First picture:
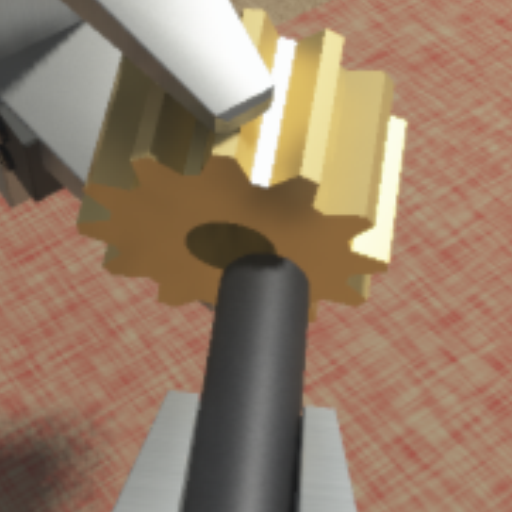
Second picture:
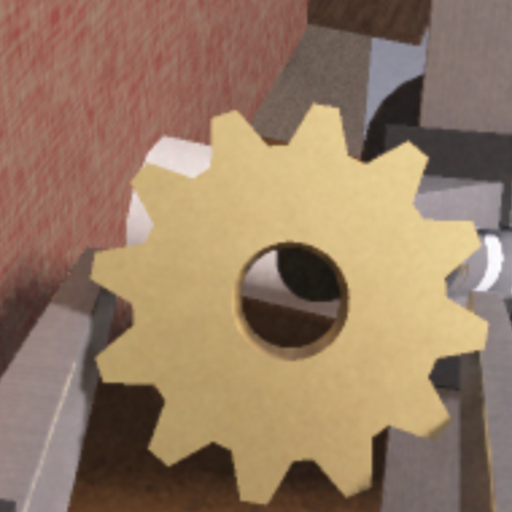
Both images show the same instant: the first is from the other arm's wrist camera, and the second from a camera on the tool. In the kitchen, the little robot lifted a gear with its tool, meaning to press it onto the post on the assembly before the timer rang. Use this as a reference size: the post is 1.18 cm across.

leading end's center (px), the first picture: [230, 247]
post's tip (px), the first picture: [264, 289]
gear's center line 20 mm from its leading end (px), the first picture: [254, 128]
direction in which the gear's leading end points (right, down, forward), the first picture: [-0.15, 0.84, -0.52]
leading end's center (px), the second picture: [290, 297]
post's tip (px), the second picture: [317, 257]
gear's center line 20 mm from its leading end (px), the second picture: [290, 300]
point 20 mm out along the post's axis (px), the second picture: [256, 256]
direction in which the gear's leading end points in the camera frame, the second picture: [-0.05, 0.10, 0.99]
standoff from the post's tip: 7.8 mm
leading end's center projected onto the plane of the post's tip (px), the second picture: [313, 295]
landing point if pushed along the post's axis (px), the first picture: [225, 284]
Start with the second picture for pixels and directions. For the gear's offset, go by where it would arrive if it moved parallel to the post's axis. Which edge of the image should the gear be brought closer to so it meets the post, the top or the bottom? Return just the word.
top
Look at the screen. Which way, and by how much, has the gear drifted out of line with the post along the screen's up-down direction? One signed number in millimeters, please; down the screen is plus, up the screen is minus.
+5.0 mm
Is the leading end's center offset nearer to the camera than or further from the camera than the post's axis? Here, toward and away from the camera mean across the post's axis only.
further
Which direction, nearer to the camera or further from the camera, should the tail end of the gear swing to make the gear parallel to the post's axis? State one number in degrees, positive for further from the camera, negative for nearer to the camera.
22
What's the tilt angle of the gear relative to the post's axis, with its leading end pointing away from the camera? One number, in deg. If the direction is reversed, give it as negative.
22
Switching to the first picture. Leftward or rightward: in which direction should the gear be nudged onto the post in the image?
Rightward
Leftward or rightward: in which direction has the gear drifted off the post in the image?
Leftward
